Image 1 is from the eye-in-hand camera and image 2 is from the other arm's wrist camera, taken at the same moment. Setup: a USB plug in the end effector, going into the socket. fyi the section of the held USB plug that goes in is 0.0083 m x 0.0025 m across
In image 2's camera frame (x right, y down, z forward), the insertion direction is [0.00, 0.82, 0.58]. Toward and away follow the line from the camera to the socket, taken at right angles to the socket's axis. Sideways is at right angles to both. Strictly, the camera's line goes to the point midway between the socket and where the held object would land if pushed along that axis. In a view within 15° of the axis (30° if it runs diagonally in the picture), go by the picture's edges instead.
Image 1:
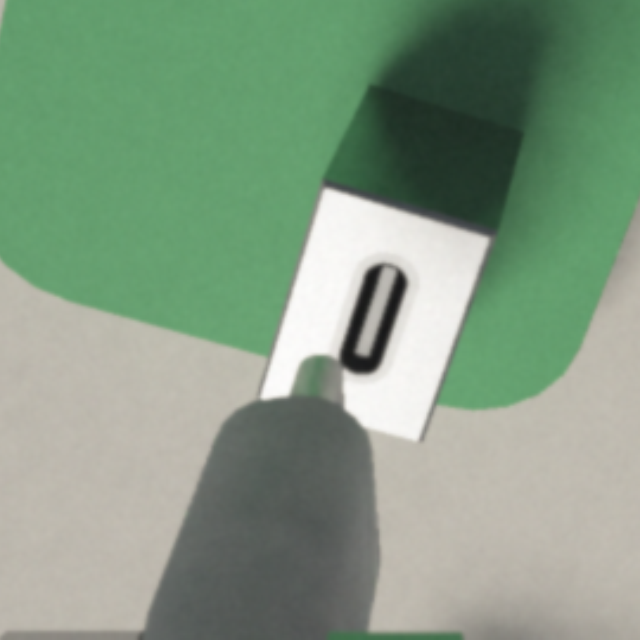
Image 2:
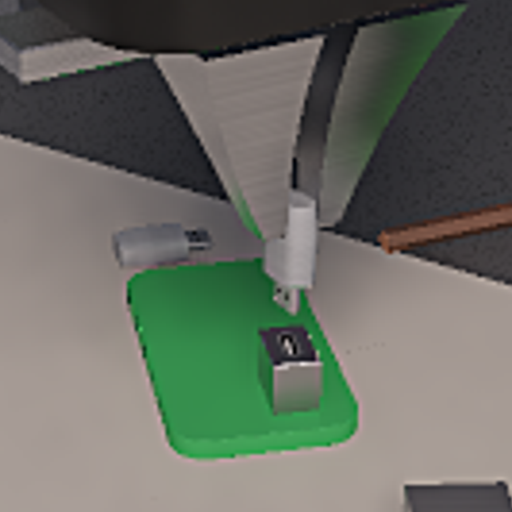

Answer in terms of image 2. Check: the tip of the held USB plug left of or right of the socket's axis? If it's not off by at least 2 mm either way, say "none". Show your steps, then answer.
Tip at (286, 306), socket at (289, 344)
Gap along the axis ≈ 9.5 mm
Pushed straight in, it lands at (286, 344)
Its miss has a component of 3.1 px left
Scale that way ≈ 4.53 px/mm
Offset = 3.1 / 4.53 = 0.7 mm
So: none

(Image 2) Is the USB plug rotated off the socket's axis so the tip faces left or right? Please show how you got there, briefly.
Tip at (286, 306)
20 mm back along its center line: (292, 220)
If it were straight, that would be at (288, 224)
The difference has a component of 3.9 px right
At about 4.75 px/mm, that's 3.9 / 4.75 = 0.8 mm
Its tail end leans asin(0.8 / 20) = 2° that way, so its tip points left
So: Left

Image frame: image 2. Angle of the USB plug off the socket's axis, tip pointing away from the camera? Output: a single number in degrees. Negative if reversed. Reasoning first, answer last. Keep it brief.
If it were straight, the USB plug would be seen about 60° from end-on
It's seen about 65° from end-on
Its tail end leans 65 - 60 = 5° away from the camera, so its tip points towards the camera
So: -5

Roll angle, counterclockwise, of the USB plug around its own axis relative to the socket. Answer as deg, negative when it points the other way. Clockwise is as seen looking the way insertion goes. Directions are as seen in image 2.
19
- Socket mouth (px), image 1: (373, 319)
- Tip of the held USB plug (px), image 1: (324, 416)
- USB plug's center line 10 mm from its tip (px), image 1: (288, 543)
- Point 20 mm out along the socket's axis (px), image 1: (280, 569)
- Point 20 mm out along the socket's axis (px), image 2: (290, 264)
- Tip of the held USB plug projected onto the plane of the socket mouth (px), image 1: (364, 312)
